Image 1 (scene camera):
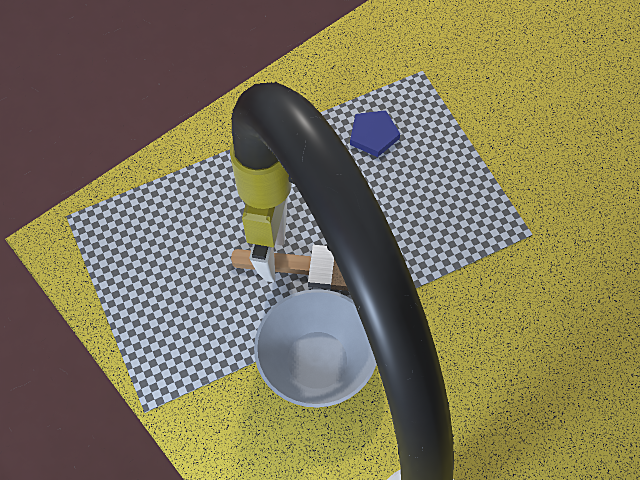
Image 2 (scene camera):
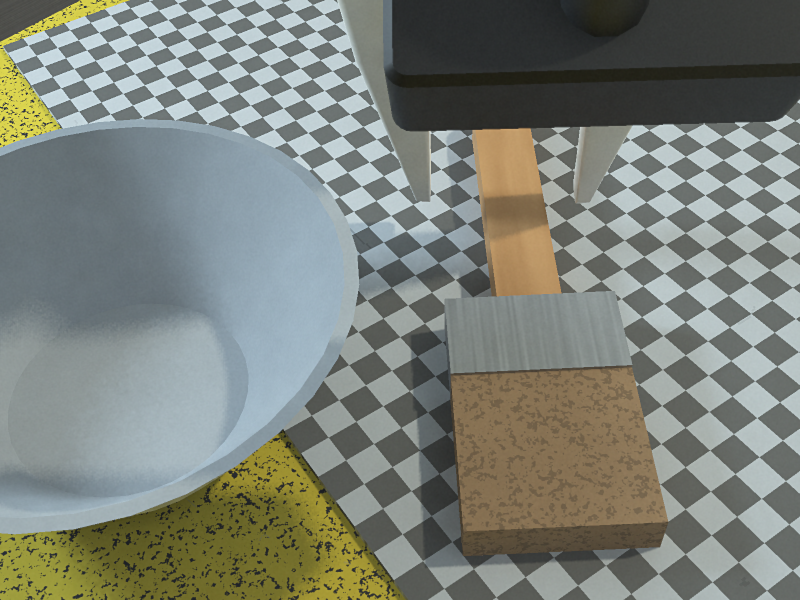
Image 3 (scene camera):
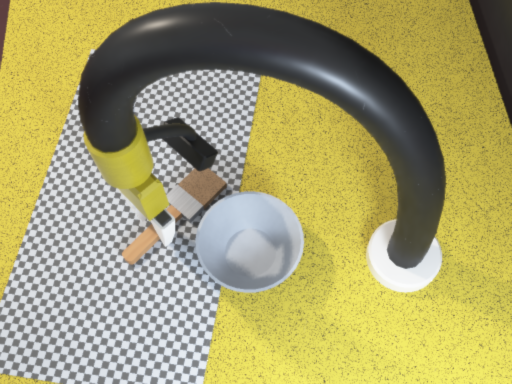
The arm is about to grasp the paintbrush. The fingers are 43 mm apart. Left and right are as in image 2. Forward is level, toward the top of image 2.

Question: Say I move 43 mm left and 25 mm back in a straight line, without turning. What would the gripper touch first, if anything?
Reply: The bowl
